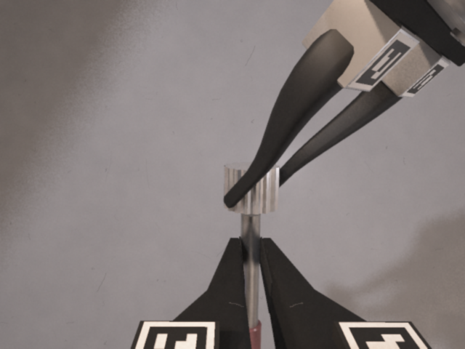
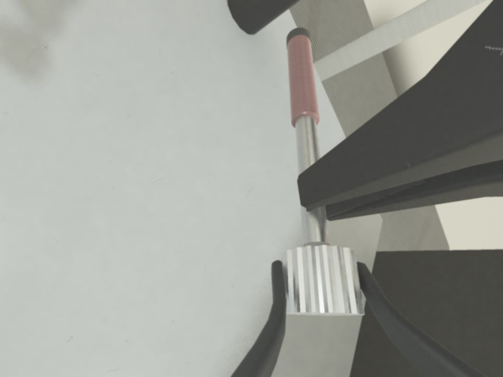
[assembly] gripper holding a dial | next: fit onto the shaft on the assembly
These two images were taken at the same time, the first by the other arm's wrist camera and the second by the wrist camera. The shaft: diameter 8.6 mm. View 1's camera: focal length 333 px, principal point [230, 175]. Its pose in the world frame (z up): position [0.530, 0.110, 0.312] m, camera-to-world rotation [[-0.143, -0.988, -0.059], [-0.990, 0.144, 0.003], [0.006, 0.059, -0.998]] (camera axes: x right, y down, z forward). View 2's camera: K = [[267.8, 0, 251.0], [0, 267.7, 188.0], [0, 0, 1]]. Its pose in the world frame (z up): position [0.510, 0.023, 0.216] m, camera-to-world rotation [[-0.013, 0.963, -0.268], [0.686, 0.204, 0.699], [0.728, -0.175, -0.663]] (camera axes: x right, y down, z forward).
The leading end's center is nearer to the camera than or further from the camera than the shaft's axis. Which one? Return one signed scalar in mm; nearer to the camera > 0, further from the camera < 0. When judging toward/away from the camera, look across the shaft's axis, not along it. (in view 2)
0.1

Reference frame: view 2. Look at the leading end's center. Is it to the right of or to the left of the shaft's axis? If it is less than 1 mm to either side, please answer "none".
none
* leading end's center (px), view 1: [250, 206]
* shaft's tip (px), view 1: [250, 213]
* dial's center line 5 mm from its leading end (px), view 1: [251, 195]
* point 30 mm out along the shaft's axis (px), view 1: [252, 143]
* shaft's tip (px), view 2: [316, 245]
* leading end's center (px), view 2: [317, 254]
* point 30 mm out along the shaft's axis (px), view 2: [325, 350]
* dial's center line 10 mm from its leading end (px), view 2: [320, 286]
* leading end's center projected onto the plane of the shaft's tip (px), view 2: [316, 244]
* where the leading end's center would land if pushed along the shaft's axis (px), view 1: [250, 213]
